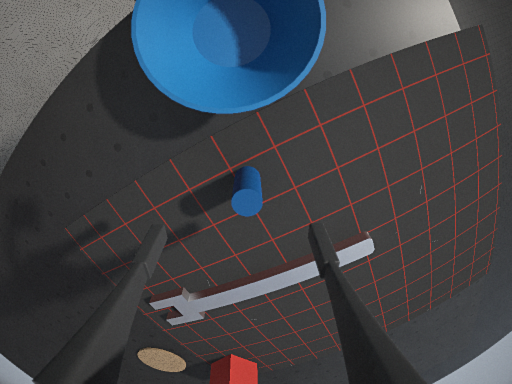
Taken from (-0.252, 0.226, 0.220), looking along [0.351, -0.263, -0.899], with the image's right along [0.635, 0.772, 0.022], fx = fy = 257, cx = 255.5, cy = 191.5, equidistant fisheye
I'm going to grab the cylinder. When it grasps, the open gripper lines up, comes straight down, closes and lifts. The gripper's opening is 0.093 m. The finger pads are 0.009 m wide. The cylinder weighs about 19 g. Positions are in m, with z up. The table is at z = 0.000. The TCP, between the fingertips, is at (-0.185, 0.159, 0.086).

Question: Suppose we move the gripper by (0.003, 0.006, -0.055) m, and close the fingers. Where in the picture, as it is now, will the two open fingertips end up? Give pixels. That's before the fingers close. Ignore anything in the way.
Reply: (191, 192) and (303, 191)

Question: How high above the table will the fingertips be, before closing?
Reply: 0.030 m

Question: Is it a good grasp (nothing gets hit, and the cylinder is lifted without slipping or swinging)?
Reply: Yes

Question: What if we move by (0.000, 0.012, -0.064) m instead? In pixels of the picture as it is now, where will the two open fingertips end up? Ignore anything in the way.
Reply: (195, 181) and (304, 180)

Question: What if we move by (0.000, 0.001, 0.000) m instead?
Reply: (166, 231) and (309, 230)
